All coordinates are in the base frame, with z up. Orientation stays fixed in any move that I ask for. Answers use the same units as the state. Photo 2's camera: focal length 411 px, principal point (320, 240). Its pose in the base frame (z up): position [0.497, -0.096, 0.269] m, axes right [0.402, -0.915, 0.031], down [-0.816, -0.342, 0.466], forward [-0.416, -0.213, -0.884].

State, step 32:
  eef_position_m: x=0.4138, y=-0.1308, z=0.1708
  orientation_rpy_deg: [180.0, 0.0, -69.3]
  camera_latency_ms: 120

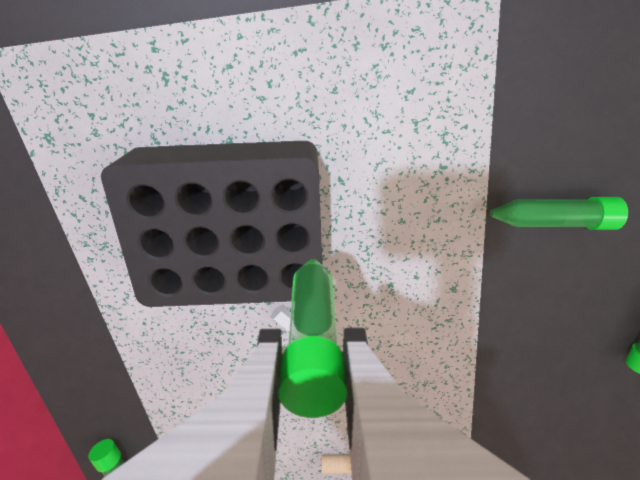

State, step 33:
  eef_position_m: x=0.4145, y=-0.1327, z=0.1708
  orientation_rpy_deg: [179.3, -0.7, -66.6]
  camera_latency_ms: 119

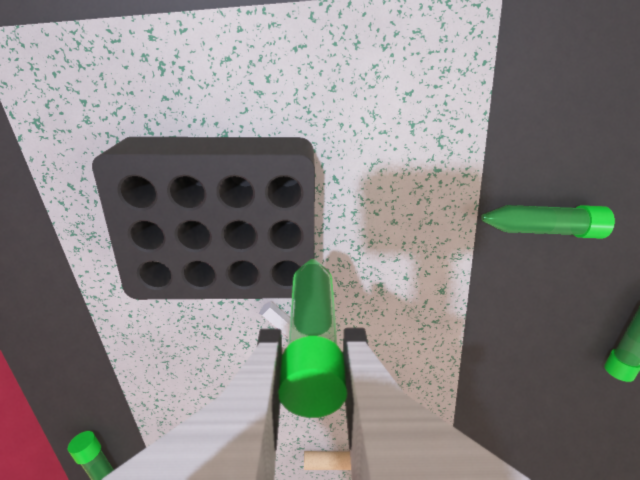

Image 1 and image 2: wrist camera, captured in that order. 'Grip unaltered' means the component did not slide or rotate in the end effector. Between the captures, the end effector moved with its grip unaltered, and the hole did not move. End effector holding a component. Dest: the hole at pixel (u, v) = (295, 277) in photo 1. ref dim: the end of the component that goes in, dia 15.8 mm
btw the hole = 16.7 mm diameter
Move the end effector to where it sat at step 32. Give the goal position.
x=0.4138, y=-0.1308, z=0.1708
